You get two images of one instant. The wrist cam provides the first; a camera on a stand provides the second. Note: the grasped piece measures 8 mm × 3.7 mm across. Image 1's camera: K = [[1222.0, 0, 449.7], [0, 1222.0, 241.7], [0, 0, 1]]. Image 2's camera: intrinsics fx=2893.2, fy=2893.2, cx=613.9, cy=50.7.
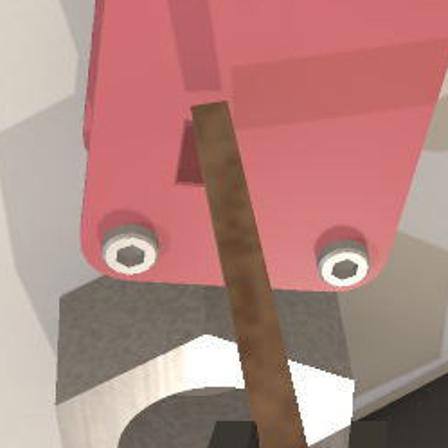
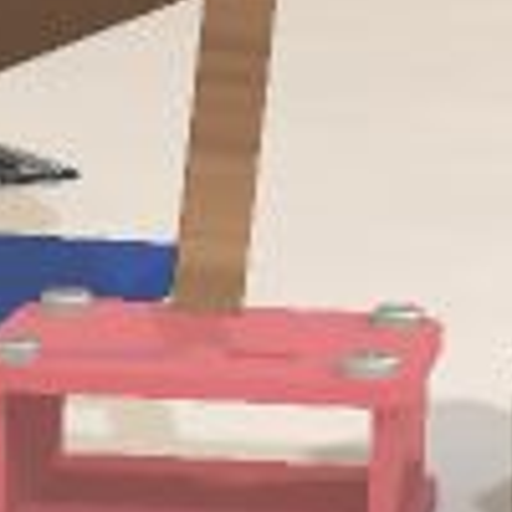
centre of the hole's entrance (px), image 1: [200, 154]
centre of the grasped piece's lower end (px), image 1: [213, 132]
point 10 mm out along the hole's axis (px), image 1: [206, 214]
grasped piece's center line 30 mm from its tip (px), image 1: [263, 362]
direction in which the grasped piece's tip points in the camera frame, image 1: [-0.27, -0.72, 0.64]
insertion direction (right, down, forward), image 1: [-0.20, -0.66, 0.72]
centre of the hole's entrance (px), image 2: [259, 354]
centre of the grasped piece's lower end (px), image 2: [206, 312]
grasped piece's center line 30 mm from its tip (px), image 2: [233, 54]
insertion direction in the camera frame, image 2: [-0.03, 0.99, 0.13]
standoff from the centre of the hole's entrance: 5 mm
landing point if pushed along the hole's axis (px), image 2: [205, 351]
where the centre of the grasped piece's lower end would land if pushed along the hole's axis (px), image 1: [210, 106]

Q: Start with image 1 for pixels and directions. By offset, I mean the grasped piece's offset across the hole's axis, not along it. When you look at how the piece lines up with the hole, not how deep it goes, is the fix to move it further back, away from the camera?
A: Yes

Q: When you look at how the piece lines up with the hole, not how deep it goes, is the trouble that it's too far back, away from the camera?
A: No

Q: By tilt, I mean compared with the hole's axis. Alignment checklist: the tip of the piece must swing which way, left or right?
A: right

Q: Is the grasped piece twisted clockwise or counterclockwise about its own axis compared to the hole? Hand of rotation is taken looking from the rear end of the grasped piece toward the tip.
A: counterclockwise

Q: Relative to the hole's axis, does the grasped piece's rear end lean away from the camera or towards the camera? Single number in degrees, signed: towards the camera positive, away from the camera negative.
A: -5

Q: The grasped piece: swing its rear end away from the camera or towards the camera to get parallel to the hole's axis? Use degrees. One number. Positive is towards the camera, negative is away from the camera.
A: 5

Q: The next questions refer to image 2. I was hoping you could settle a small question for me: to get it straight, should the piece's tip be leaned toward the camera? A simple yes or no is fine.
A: No

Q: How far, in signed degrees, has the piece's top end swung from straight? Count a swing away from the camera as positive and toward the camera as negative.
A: +5°
